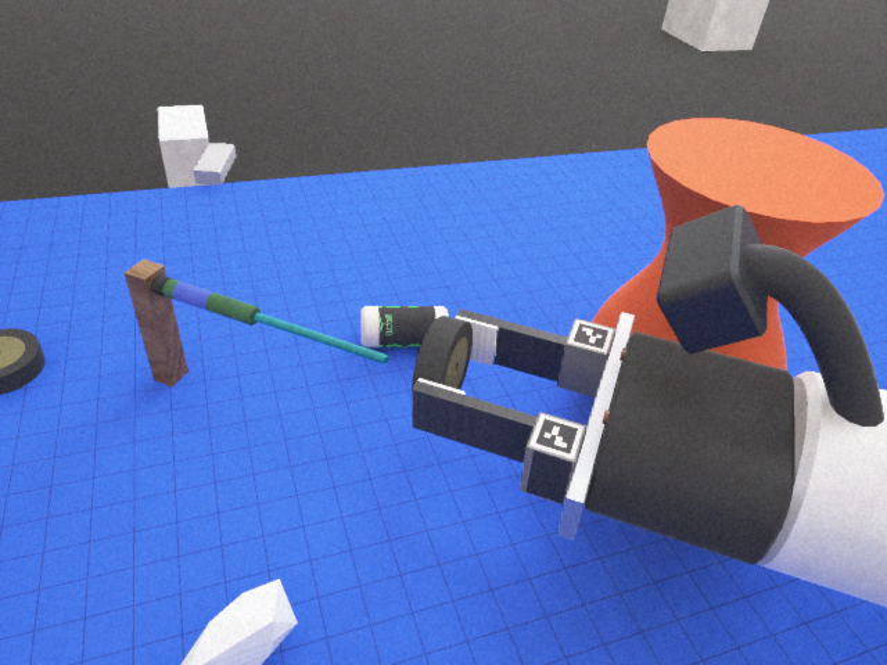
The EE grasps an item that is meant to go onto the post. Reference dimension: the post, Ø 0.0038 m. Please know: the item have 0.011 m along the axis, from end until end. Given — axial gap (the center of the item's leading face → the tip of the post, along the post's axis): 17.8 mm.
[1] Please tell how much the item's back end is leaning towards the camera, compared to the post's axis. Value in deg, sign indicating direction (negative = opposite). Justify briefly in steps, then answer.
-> If it were straight, the item would be seen about 76° from end-on
It's seen about 74° from end-on
Its back end leans 76 - 74 = 2° closer to the camera, so its leading end points farther from the camera
Answer: 2
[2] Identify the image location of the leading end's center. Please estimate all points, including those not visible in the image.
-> (430, 360)
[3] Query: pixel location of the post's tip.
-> (387, 360)
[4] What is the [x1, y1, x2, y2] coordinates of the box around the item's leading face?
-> [411, 314, 447, 406]
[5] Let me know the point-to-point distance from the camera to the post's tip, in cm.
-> 27.6 cm
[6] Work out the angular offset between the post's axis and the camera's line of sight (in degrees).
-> 72°
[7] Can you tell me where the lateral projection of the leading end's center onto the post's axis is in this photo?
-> (427, 373)
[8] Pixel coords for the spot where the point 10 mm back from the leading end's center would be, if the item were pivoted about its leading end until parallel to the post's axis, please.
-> (453, 368)
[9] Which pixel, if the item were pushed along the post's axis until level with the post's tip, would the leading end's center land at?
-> (389, 347)
